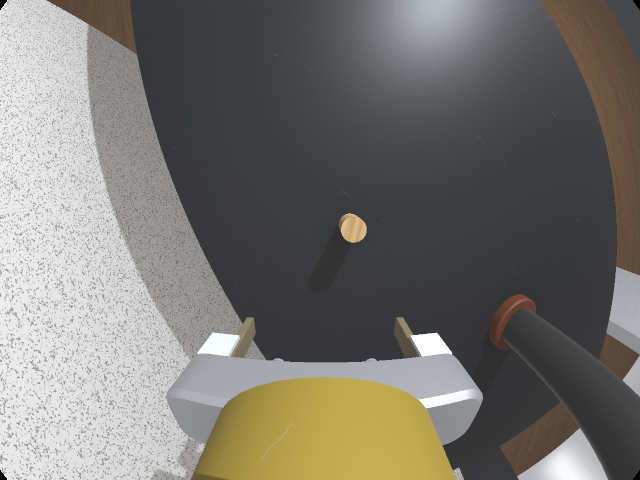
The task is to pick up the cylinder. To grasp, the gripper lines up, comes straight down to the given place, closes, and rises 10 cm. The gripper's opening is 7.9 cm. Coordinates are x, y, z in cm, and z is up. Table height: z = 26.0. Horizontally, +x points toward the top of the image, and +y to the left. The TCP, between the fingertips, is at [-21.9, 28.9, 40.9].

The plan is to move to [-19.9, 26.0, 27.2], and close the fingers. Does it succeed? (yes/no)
no

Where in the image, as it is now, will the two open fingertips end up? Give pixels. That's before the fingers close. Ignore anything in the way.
[315, 243] and [388, 243]
